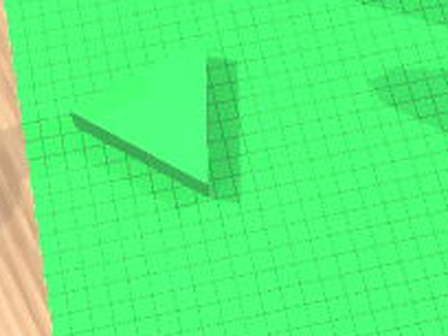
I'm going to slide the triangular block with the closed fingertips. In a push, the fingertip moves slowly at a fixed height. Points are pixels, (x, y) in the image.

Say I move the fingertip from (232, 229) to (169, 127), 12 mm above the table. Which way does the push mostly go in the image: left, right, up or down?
up

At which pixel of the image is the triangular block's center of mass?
(161, 117)

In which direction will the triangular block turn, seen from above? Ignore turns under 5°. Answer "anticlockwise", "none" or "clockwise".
none
